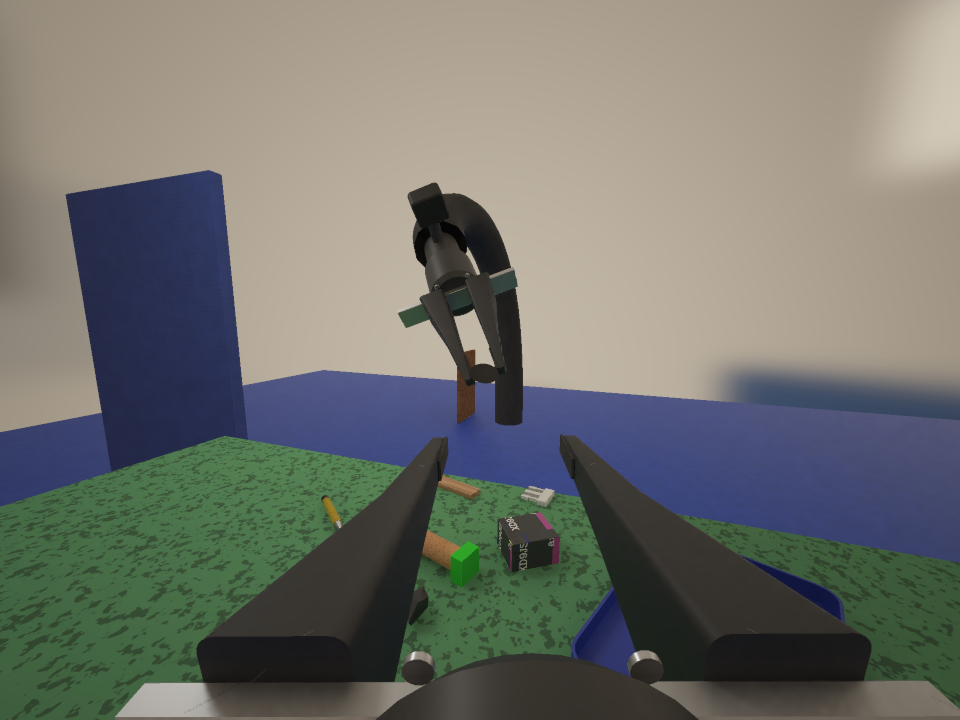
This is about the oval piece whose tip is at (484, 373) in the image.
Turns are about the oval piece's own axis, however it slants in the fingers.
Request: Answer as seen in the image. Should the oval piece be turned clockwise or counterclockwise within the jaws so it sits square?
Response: counterclockwise
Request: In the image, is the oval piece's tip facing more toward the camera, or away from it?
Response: toward
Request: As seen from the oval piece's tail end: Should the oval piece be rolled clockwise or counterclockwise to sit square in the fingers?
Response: clockwise
